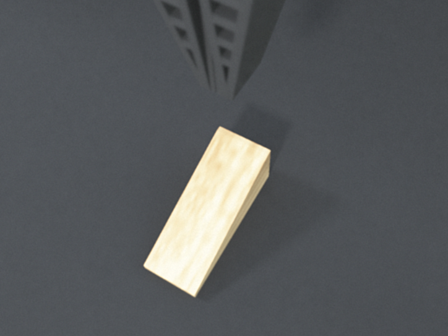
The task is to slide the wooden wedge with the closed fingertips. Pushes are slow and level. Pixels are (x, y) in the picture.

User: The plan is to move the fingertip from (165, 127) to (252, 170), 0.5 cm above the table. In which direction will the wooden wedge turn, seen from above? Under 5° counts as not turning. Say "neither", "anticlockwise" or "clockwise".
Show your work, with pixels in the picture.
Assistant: In the picture, it goes mostly right.
The center of mass is at (218, 197).
The push's line passes above the center of mass.
Pushing right, above the center of mass, turns it clockwise.
Answer: clockwise
